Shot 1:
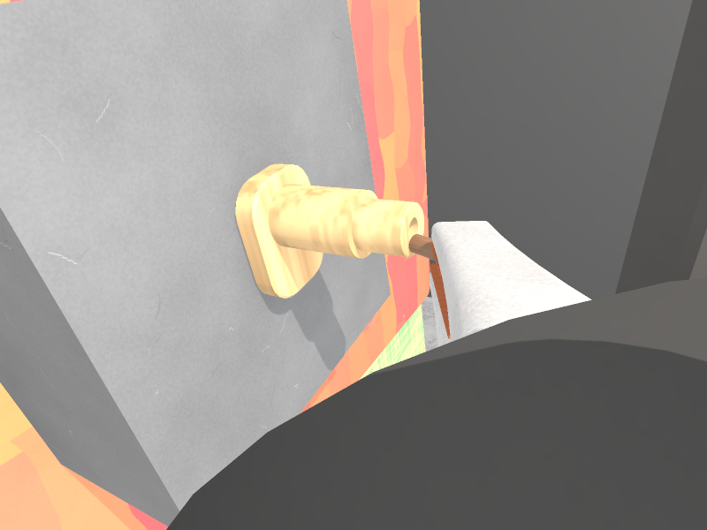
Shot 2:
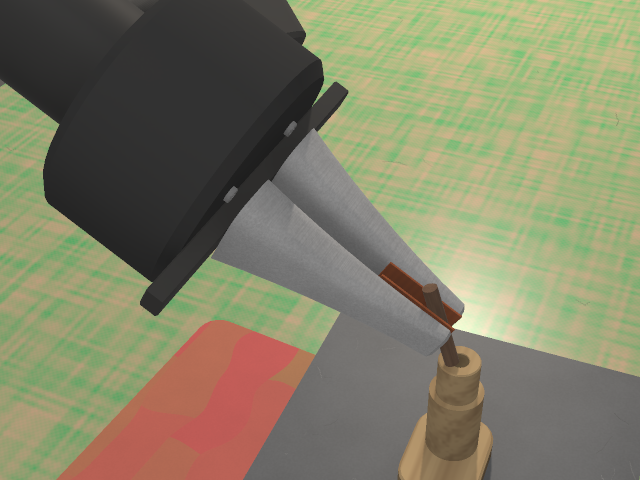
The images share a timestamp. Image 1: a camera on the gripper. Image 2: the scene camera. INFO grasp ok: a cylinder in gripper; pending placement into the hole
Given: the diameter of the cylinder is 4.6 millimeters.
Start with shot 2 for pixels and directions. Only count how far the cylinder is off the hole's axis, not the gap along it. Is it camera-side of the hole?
Yes.
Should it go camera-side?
No.
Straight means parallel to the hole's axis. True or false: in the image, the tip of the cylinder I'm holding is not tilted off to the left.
True
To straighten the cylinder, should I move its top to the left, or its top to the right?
Top to the right
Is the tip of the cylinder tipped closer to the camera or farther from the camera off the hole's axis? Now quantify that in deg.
5 degrees closer
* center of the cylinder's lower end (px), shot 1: [415, 243]
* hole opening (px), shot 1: [414, 230]
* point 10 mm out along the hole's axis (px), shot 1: [454, 234]
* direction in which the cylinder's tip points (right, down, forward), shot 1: [-0.67, -0.29, 0.68]
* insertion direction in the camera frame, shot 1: [-0.86, -0.14, 0.48]
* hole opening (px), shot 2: [459, 360]
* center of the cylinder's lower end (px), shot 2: [451, 361]
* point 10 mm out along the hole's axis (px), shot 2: [462, 336]
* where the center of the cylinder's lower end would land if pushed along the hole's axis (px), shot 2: [451, 363]
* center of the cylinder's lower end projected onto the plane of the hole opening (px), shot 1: [411, 242]
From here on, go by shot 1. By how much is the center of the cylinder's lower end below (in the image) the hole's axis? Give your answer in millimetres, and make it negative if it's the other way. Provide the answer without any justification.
3
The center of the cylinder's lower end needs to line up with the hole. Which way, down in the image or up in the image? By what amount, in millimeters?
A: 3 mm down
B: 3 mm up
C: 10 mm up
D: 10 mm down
B
